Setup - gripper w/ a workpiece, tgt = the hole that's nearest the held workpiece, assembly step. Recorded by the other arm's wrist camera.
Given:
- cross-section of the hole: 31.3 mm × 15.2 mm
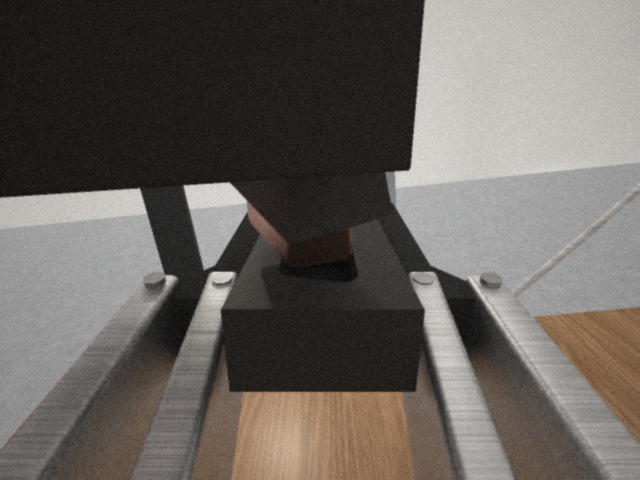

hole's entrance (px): (318, 250)
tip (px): (292, 235)
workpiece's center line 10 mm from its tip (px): (290, 190)
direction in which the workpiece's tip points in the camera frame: [-0.01, 0.86, 0.50]
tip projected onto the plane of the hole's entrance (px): (293, 256)
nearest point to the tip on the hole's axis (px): (318, 230)

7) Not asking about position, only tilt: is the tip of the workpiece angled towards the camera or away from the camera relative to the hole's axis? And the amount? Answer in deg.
11° away

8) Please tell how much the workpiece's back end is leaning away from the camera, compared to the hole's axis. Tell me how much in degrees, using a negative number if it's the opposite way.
-11

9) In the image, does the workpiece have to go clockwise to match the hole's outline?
Yes.

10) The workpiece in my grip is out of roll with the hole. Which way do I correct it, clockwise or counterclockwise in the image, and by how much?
Clockwise, by 30°.

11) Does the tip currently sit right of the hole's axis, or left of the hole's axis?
left

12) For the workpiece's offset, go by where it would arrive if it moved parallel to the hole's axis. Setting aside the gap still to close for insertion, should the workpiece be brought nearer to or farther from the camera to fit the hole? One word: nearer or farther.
farther

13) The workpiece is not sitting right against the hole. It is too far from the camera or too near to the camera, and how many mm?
Too near to the camera, by 3.1 mm.
